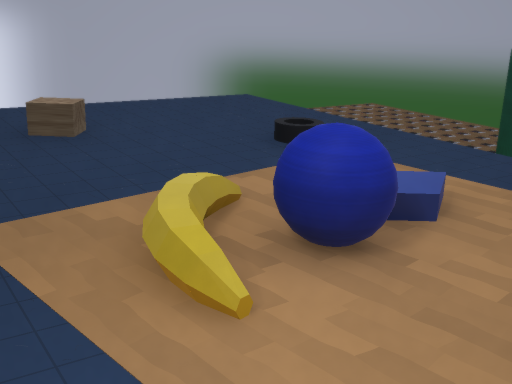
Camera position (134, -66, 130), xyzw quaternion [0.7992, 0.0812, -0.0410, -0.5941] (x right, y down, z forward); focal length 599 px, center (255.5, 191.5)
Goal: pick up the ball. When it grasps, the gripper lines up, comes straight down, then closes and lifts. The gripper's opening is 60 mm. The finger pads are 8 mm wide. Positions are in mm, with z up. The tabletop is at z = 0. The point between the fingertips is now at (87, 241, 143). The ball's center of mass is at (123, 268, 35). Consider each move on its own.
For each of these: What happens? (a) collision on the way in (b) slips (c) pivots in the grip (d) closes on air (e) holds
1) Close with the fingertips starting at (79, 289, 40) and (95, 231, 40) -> b
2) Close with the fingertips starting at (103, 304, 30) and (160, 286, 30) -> b
